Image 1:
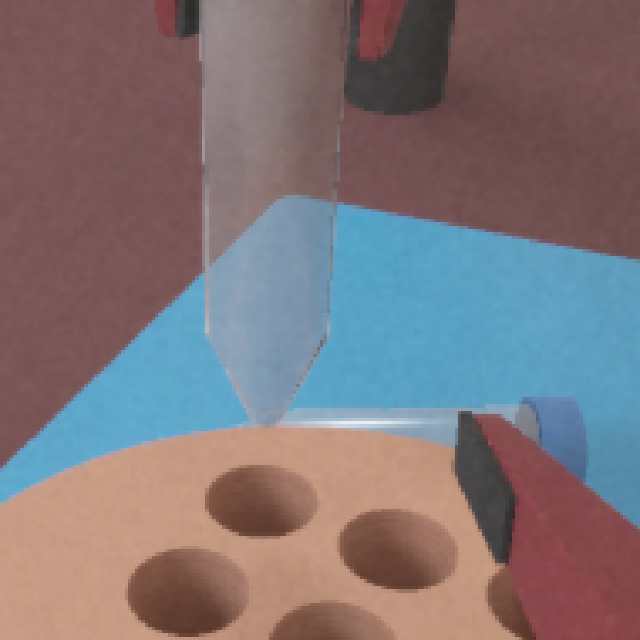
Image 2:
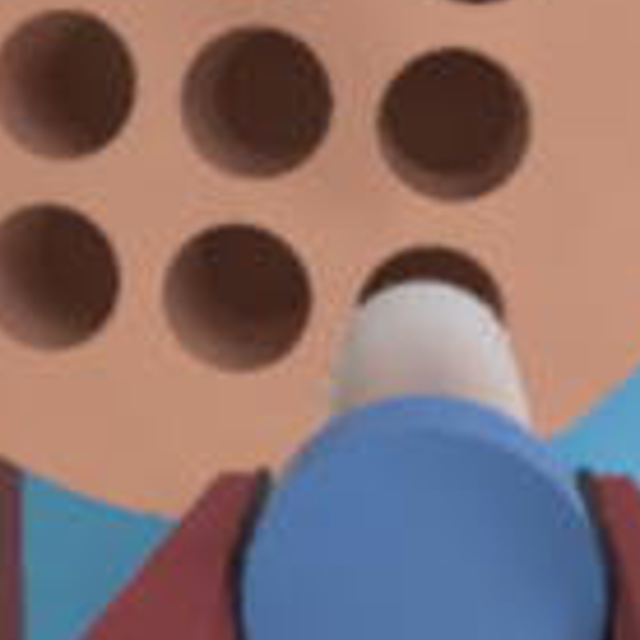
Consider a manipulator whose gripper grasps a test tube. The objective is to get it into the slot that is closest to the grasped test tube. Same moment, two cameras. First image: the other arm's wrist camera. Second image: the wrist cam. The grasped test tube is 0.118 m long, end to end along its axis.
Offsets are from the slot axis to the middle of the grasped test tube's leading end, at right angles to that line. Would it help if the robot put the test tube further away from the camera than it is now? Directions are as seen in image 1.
Yes
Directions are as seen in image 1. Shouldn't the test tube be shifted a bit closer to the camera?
No
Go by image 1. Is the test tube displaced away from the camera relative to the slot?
No
